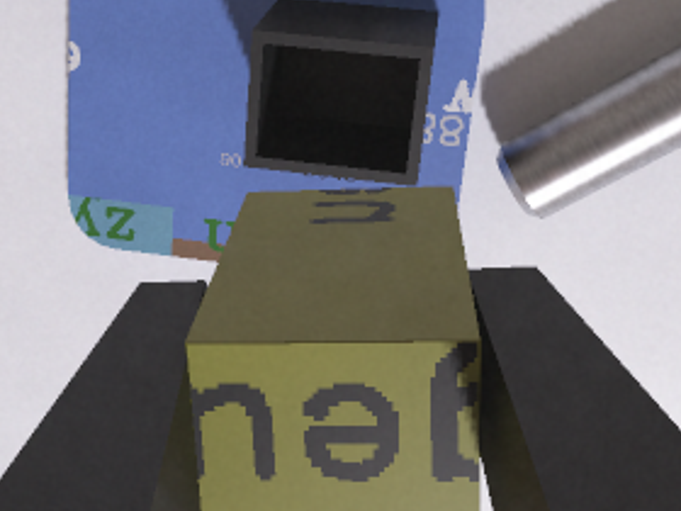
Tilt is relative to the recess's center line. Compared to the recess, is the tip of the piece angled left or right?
Left.

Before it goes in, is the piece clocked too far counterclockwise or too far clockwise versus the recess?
counterclockwise

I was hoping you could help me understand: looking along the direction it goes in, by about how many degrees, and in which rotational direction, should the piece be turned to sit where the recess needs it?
8° clockwise

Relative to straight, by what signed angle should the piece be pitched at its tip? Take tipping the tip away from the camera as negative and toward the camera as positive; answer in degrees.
+4°

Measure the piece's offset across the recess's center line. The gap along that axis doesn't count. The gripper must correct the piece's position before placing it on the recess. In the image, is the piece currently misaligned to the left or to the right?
To the right

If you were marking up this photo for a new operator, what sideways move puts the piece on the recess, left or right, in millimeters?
Left, 7 mm
